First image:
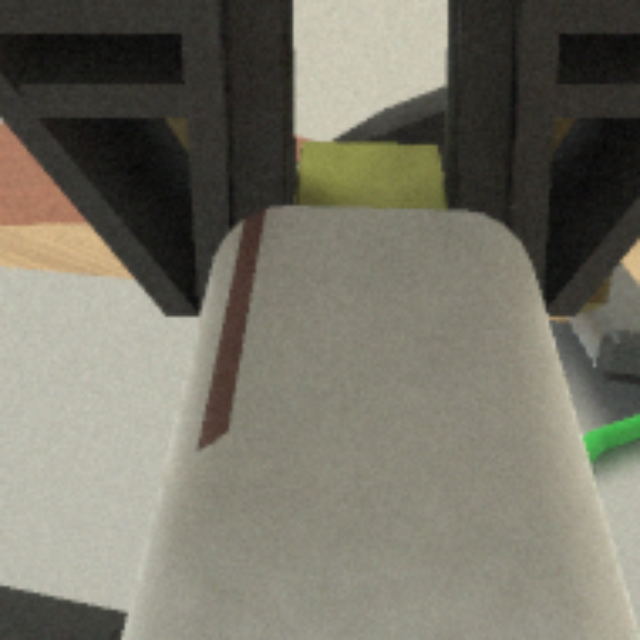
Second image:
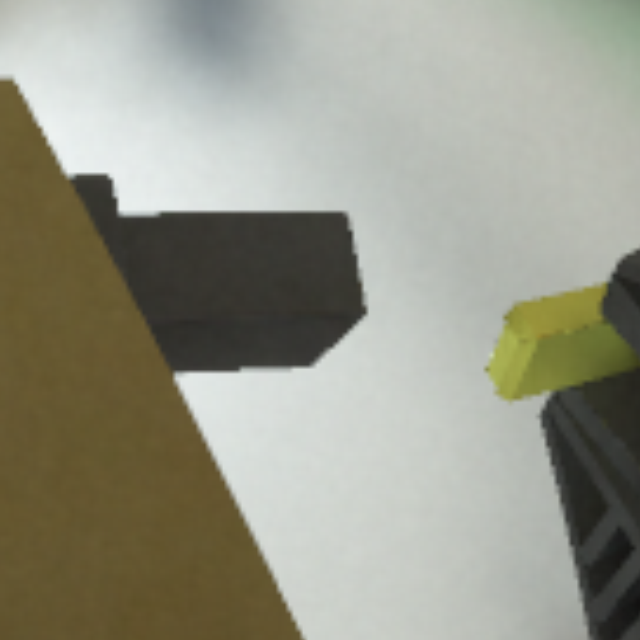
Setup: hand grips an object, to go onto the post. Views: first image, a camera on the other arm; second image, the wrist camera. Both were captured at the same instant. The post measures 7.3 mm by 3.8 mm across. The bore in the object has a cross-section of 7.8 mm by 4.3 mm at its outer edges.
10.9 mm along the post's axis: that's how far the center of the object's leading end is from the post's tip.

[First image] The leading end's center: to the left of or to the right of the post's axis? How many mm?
0.3 mm right
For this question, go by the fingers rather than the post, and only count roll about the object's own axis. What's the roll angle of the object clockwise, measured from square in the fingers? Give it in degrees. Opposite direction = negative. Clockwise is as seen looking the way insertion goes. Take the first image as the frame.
18
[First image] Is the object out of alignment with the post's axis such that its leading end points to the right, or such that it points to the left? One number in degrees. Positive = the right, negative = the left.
-4
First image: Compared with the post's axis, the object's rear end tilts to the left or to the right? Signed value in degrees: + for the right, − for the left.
4
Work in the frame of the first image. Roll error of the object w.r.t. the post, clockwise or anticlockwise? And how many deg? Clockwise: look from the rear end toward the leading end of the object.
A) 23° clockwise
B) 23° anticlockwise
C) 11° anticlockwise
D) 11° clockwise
A
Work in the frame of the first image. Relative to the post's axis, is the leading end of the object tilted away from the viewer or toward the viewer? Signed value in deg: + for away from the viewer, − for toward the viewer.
-8
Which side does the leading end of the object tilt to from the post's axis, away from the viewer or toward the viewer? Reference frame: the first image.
toward
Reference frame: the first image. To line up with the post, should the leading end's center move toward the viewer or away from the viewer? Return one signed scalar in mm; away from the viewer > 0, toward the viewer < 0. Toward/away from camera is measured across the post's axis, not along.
-8.8
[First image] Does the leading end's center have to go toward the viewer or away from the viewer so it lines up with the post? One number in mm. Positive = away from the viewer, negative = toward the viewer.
-8.8
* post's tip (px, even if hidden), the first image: (368, 173)
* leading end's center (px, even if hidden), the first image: (376, 271)
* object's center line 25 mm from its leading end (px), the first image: (399, 214)
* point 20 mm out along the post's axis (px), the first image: (367, 96)
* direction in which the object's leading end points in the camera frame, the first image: [-0.07, 0.15, -0.99]
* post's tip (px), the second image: (501, 356)
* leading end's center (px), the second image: (330, 291)
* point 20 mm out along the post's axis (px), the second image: (263, 411)
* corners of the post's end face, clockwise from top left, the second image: (504, 311), (524, 341), (498, 399), (480, 370)
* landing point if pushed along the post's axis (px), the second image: (451, 267)
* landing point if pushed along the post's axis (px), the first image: (378, 330)
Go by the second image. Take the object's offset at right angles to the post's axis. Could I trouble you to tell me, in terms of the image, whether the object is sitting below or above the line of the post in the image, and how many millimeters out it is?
Above, 7.4 mm
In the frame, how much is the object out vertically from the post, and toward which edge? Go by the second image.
7.4 mm, toward the top edge
